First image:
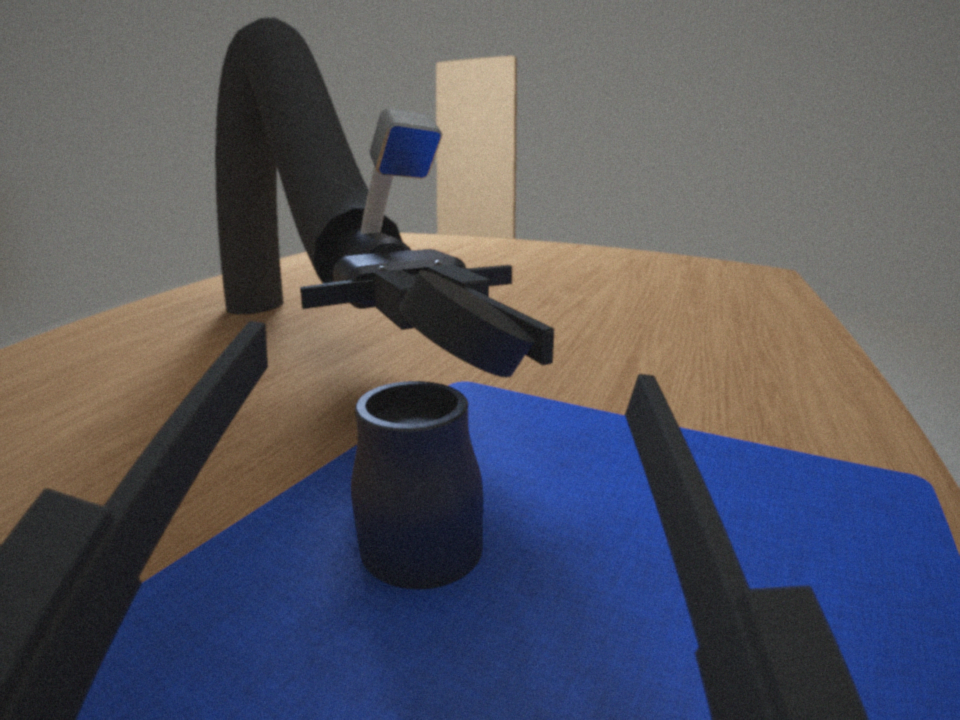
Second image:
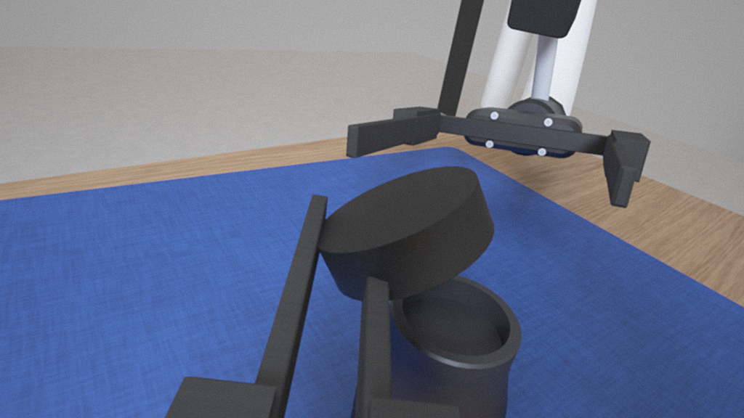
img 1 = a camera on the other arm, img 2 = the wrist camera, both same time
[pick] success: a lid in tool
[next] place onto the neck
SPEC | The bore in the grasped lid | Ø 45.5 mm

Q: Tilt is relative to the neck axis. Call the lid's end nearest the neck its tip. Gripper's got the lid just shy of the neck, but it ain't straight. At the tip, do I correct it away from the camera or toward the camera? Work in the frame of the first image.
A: Away
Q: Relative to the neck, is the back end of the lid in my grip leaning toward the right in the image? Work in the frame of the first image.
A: Yes
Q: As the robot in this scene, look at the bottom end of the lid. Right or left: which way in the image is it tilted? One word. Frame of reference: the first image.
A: left
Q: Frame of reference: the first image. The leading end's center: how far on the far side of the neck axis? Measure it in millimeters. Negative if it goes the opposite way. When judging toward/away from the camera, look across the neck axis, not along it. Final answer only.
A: 6.4
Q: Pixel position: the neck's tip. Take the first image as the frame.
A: (411, 402)
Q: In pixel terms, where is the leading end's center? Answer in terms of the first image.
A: (456, 340)
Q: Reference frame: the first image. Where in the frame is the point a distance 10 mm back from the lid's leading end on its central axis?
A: (469, 318)
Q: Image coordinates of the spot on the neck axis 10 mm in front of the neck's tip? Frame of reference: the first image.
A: (410, 378)
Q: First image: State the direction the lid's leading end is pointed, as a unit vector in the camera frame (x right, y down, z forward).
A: [-0.52, 0.83, 0.20]
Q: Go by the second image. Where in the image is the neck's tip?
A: (455, 312)
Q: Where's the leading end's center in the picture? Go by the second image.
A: (412, 249)
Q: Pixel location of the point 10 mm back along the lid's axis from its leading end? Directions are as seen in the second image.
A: (400, 221)
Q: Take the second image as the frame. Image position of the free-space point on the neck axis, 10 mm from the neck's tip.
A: (463, 289)
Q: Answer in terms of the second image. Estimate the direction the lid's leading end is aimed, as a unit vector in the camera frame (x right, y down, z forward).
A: [0.38, 0.87, 0.32]
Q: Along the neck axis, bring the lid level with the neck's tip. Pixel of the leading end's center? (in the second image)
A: (399, 304)
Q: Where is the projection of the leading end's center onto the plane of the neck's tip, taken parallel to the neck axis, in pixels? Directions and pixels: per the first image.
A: (456, 393)
